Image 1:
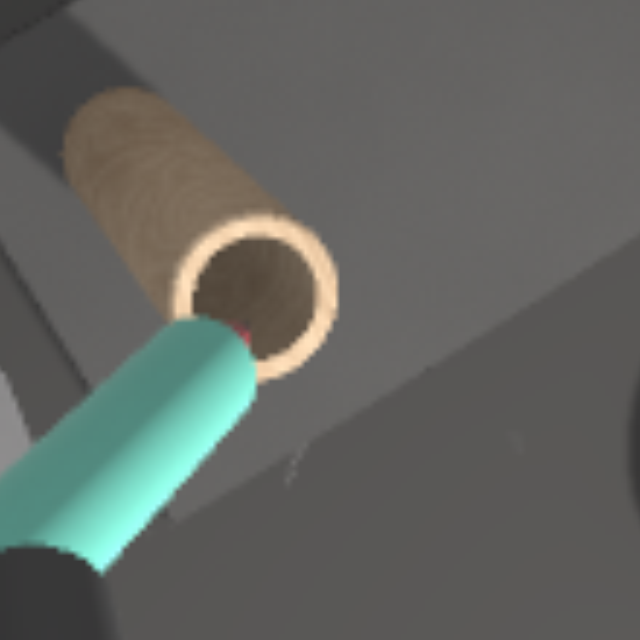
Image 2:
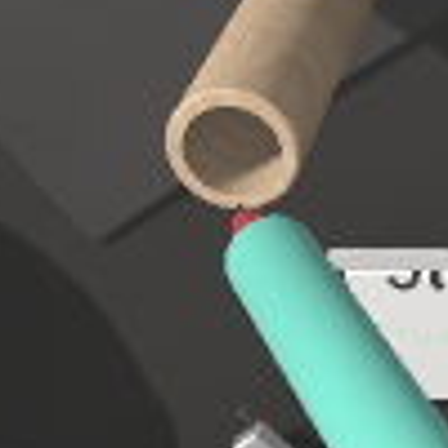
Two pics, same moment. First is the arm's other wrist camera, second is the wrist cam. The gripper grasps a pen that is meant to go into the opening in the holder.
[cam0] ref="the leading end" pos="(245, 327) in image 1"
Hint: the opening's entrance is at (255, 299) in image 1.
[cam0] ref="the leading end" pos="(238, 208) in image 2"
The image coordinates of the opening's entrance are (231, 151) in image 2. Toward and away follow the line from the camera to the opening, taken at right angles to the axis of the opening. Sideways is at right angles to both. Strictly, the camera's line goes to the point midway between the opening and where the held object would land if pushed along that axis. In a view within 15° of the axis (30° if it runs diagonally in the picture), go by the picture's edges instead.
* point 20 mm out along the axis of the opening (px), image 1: (315, 369)
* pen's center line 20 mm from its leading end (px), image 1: (163, 410)
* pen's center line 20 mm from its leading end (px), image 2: (296, 298)
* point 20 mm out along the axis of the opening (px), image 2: (180, 254)
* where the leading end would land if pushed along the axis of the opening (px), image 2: (263, 156)
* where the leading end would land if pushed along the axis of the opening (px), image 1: (216, 291)
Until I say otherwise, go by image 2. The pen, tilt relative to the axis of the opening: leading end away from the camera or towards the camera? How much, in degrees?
19° away
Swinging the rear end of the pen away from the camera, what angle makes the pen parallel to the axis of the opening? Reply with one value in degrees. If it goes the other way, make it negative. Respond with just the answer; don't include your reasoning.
+19
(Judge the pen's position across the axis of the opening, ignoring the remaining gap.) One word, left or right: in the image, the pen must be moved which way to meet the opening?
left
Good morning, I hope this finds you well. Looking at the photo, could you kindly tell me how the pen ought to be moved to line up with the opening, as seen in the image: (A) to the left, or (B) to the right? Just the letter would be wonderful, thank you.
A
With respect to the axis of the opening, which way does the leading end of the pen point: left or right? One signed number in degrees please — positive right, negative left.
-23
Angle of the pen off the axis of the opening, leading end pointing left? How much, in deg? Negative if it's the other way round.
+23
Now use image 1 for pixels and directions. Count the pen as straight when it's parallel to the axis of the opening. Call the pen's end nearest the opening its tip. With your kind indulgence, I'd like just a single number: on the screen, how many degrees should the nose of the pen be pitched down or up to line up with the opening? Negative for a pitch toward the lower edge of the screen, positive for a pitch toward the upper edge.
-4°
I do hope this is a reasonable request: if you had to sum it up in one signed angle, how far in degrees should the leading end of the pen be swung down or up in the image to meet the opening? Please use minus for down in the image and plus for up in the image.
-4°
